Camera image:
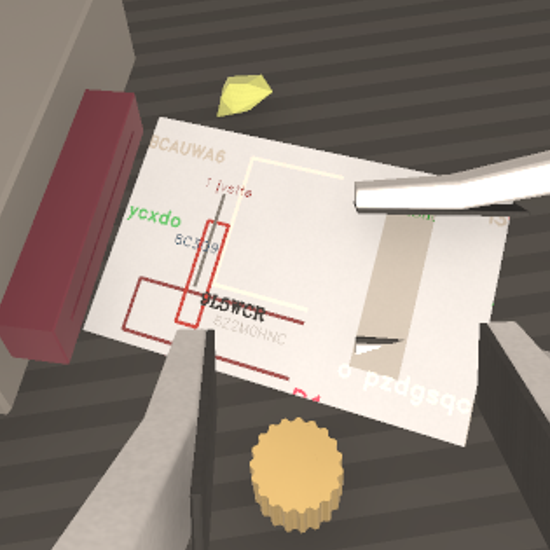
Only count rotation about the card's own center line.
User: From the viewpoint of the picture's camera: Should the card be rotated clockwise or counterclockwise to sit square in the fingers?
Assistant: counterclockwise
